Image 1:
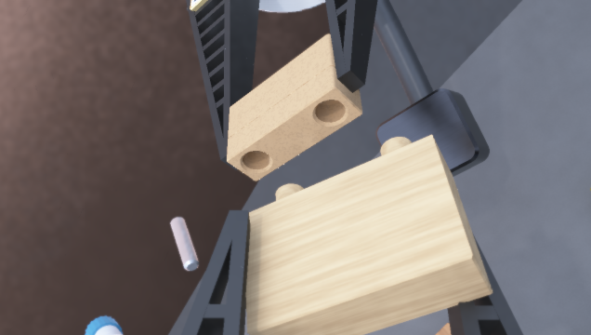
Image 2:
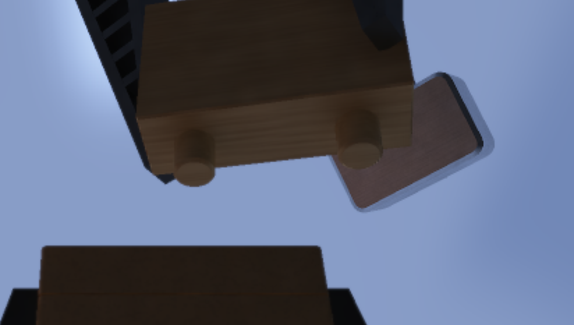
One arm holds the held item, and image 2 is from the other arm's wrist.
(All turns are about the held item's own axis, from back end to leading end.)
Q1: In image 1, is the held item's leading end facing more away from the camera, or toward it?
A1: away
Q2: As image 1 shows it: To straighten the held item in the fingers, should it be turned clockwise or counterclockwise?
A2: clockwise
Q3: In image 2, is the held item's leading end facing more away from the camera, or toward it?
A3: toward
